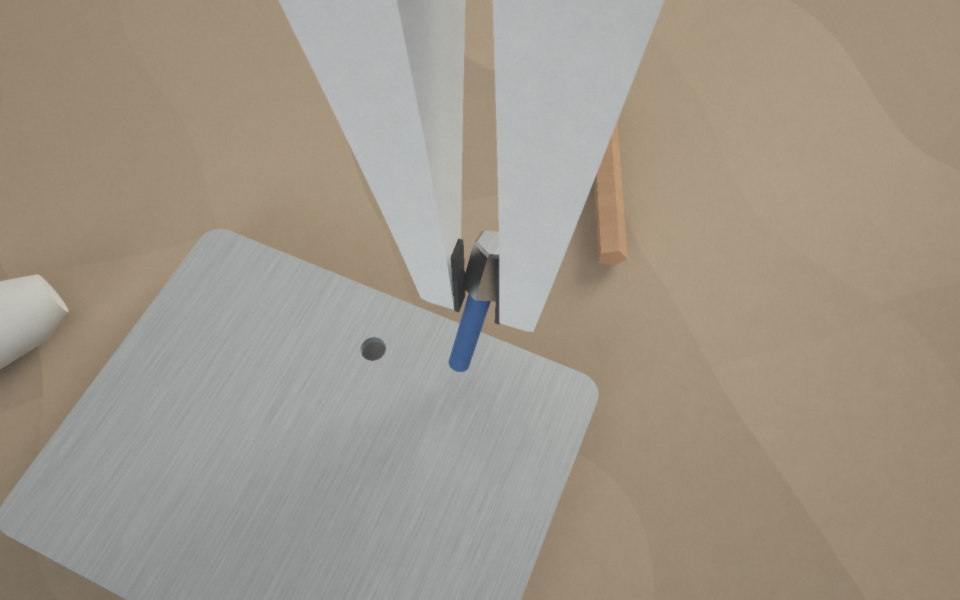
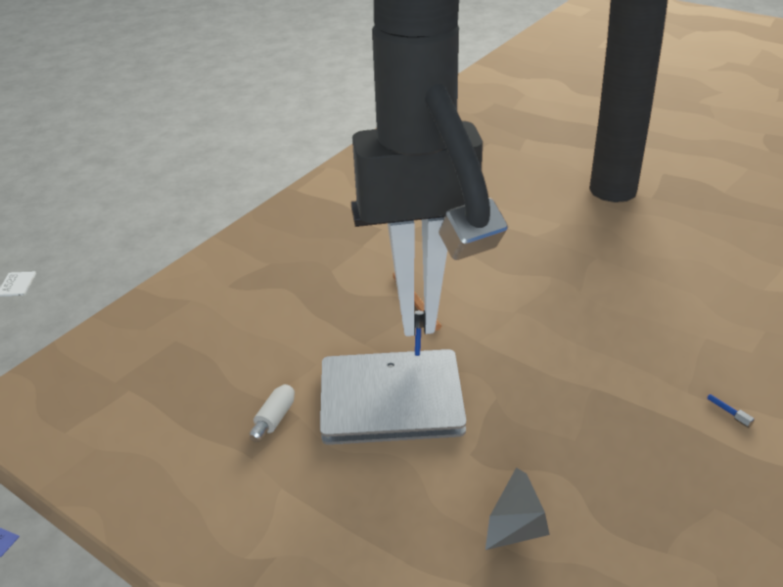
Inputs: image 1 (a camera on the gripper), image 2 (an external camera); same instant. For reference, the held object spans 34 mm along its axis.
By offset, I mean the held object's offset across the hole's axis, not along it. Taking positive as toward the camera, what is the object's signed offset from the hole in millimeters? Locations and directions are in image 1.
+11.0 mm
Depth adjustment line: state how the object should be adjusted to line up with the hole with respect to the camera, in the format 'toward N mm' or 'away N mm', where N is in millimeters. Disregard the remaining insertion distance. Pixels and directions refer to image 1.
away 11.0 mm
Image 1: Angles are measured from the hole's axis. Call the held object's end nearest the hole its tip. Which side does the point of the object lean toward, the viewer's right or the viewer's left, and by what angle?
The viewer's left, 16°
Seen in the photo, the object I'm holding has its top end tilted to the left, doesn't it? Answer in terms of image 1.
No
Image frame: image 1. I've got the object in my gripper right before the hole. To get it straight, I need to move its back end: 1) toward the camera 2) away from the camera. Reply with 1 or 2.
1
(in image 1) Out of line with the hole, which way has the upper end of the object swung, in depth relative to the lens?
Away from the lens
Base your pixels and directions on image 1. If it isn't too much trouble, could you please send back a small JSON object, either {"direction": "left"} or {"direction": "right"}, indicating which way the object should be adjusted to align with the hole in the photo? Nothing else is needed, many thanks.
{"direction": "left"}
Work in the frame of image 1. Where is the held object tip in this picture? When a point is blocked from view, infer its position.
(458, 365)
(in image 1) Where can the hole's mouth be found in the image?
(373, 348)
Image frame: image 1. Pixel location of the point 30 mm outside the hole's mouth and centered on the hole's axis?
(351, 283)
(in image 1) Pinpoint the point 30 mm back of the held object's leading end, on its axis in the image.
(491, 260)
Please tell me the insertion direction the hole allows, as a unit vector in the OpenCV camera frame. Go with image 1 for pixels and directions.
[0.00, 0.46, 0.89]
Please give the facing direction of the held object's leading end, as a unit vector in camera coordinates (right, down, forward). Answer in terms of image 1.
[-0.22, 0.69, 0.69]
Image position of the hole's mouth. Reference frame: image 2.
(390, 365)
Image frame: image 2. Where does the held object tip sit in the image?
(417, 355)
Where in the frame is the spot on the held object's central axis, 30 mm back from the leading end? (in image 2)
(419, 317)
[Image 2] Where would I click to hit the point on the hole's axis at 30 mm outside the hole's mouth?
(389, 335)
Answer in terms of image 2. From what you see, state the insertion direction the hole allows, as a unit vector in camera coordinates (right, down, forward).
[0.03, 0.79, 0.61]
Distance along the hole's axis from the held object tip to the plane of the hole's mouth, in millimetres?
6.8 mm
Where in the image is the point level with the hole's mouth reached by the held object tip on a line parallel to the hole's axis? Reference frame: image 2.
(417, 362)
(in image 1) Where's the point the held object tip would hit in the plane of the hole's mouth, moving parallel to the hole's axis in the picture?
(459, 377)
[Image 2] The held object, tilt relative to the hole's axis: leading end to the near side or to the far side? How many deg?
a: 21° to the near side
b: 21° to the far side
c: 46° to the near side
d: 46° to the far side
a
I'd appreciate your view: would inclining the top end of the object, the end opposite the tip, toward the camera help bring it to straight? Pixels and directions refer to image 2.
Yes
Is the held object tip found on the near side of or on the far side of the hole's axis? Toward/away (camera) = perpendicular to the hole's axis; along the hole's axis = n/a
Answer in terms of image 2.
far side
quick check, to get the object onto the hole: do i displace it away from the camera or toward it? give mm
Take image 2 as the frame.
toward the camera, 2.5 mm
